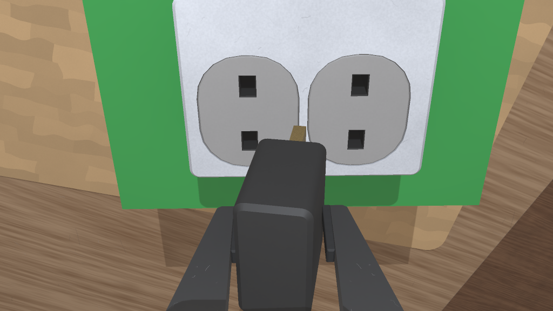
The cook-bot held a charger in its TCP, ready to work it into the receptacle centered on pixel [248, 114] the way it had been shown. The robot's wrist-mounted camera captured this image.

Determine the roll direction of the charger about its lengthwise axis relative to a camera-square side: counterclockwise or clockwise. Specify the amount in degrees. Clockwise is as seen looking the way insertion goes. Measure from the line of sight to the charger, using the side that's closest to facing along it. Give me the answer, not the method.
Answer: Counterclockwise, 11°
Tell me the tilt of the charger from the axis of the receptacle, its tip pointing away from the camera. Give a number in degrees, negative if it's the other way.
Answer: 0
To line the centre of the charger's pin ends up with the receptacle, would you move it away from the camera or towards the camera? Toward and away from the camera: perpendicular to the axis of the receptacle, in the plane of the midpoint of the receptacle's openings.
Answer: Towards
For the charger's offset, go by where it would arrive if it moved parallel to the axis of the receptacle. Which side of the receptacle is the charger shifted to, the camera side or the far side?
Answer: The far side, 6.0 mm.
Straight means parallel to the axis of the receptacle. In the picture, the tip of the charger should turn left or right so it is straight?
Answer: left
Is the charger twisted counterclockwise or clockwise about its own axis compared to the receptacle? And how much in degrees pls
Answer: 0°
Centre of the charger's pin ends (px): (299, 162)
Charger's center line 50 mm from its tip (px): (273, 265)
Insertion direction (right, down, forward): [-0.01, -0.53, 0.85]
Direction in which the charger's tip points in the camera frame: [0.17, -0.52, 0.83]
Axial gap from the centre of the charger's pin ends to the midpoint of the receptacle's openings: 22.4 mm
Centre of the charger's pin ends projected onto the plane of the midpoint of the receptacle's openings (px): (297, 129)
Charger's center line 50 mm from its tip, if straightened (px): (307, 268)
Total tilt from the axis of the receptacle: 10°
